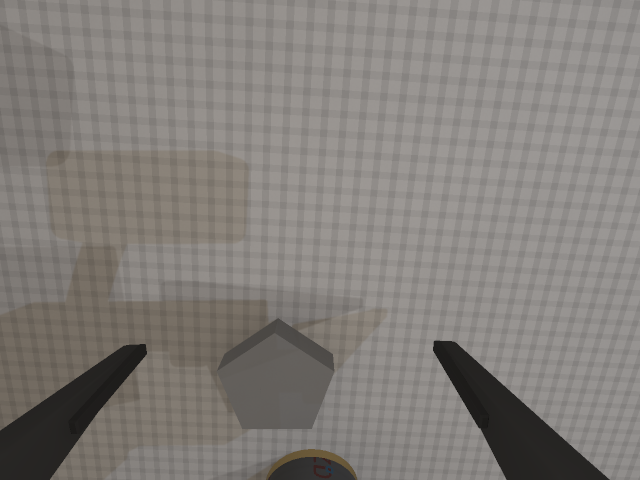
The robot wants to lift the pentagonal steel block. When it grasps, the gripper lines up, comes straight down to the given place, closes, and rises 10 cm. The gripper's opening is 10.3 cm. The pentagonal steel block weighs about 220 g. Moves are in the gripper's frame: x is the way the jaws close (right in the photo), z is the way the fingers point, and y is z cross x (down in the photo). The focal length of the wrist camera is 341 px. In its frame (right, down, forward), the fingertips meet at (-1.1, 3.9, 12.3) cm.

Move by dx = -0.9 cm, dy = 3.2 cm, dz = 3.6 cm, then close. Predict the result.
It's held firmly, and lifts cleanly.

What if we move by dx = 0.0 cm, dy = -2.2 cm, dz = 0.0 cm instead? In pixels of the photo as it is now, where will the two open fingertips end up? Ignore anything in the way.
(138, 292) and (437, 289)

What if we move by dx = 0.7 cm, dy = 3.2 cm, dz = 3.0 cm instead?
(203, 373) and (422, 370)
